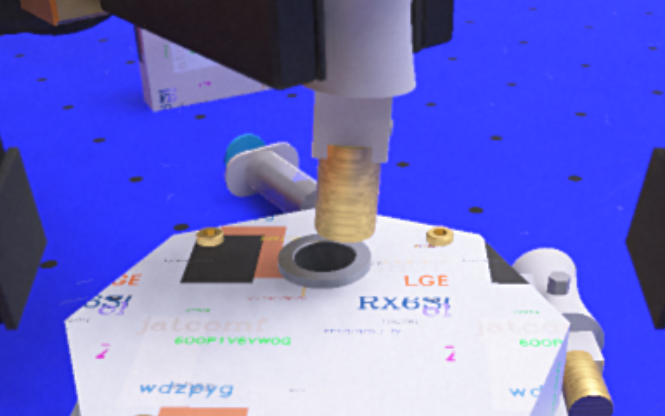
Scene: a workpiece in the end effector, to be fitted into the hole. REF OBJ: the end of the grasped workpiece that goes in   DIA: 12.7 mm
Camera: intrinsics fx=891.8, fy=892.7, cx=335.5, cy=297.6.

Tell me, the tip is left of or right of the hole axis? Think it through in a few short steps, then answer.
Tip at [344, 230], hole at [324, 255]
Gap along the axis ≈ 9.2 mm
Pushed straight in, it lands at [345, 268]
Its miss has a component of 20.9 px right
Scale that way ≈ 4.64 px/mm
Offset = 20.9 / 4.64 = 4.5 mm
So: right
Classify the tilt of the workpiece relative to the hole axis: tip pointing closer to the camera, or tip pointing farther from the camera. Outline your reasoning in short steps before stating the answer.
If it were straight, the workpiece would be seen about 61° from end-on
It's seen about 66° from end-on
Its rear end leans 66 - 61 = 5° farther from the camera, so its tip points closer to the camera
So: closer
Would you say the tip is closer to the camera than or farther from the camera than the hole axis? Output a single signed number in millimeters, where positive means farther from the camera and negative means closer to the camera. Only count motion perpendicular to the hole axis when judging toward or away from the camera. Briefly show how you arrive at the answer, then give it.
Tip at [344, 230], hole at [324, 255]
Gap along the axis ≈ 9.2 mm
Pushed straight in, it lands at [345, 268]
Its miss has a component of 13.6 px closer to the camera
Scale that way ≈ 2.37 px/mm
Offset = 13.6 / 2.37 = 5.7 mm
So: -5.7
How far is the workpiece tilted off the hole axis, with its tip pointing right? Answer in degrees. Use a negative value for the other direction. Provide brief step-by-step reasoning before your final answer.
Tip at [344, 230]
30 mm back along its center line: [354, 86]
If it were straight, that would be at [340, 90]
The difference has a component of 14.2 px right
At about 5.27 px/mm, that's 14.2 / 5.27 = 2.7 mm
Its rear end leans asin(2.7 / 30) = 5° that way, so its tip points left
So: -5
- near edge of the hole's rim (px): [324, 271]
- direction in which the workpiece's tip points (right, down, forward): [-0.06, 0.87, 0.48]
